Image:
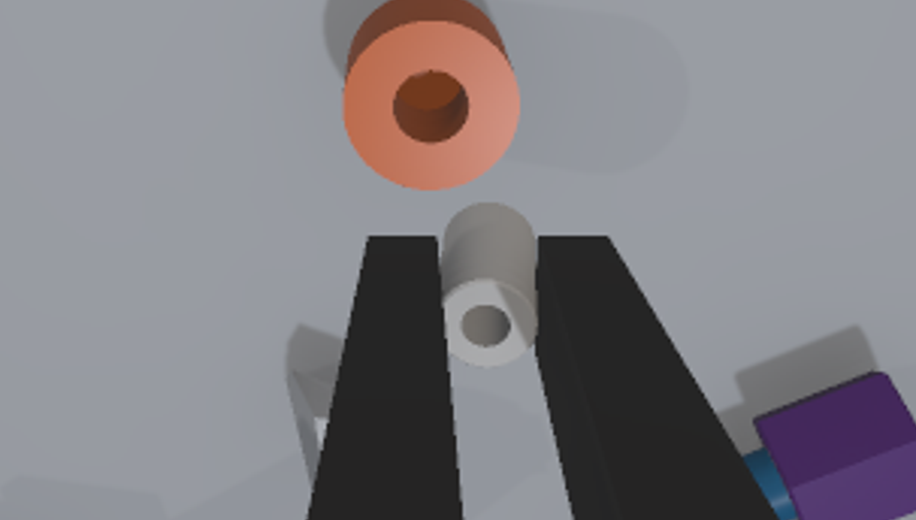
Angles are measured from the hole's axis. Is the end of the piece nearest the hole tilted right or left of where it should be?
right

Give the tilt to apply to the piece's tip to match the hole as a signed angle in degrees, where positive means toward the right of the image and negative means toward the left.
-6°

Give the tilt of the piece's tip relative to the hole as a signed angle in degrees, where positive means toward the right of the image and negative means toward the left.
+6°

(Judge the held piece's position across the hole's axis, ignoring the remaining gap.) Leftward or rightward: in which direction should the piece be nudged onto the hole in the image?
Leftward

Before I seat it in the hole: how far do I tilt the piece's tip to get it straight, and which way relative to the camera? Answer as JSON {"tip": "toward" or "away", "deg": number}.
{"tip": "away", "deg": 5}
